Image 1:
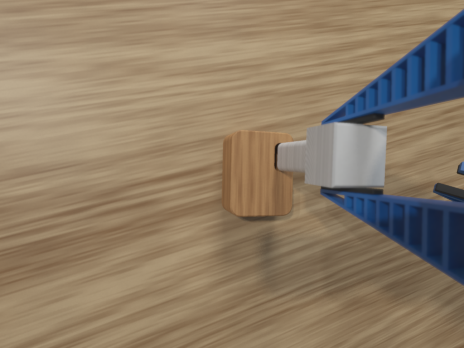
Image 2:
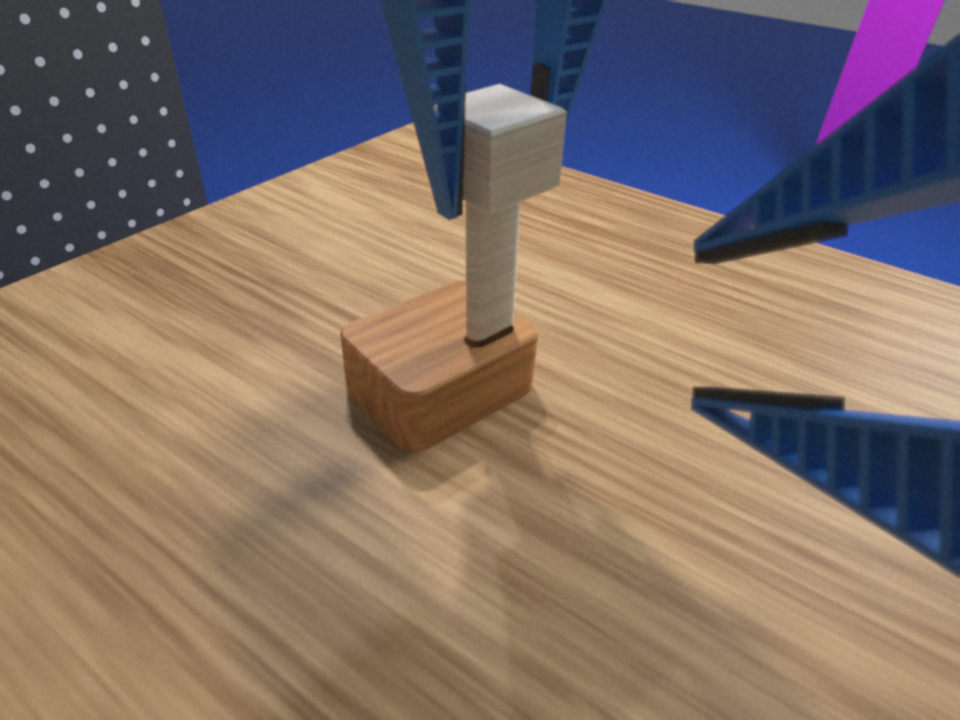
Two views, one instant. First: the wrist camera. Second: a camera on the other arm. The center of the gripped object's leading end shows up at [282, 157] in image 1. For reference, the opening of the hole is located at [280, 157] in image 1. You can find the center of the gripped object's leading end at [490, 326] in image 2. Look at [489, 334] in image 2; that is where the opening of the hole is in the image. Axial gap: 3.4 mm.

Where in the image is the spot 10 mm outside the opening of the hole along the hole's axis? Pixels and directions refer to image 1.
[286, 156]

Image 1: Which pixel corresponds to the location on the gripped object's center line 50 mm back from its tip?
[325, 156]

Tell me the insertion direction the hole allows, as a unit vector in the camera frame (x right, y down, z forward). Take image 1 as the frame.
[-0.28, -0.01, 0.96]

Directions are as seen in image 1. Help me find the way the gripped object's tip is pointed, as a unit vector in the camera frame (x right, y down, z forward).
[-0.27, -0.05, 0.96]

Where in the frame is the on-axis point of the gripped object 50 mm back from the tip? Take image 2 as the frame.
[493, 193]

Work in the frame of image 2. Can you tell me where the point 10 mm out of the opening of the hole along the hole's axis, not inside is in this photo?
[490, 310]

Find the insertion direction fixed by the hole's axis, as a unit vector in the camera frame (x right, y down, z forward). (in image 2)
[-0.04, 0.78, 0.63]

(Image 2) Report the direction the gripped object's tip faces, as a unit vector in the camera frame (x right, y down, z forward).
[-0.01, 0.76, 0.65]

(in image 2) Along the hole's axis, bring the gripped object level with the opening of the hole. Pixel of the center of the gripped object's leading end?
[489, 334]

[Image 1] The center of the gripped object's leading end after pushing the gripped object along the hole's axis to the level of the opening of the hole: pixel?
[280, 157]

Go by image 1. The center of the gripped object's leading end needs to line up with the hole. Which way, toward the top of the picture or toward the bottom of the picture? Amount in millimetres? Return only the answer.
0.0 mm

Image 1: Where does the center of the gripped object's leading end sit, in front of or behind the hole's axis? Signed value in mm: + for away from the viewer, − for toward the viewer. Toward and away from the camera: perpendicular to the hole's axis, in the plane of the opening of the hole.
0.3

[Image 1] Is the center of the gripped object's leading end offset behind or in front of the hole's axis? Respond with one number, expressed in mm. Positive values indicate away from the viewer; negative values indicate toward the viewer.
0.3

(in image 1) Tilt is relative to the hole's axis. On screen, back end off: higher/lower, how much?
Lower, 2°

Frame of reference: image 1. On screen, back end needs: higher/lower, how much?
Higher, 2°

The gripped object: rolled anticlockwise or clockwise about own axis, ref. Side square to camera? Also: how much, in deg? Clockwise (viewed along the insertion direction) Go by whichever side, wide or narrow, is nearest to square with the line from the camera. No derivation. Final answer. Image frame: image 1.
clockwise, 2 deg

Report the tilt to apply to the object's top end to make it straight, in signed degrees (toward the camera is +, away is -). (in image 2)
-2°
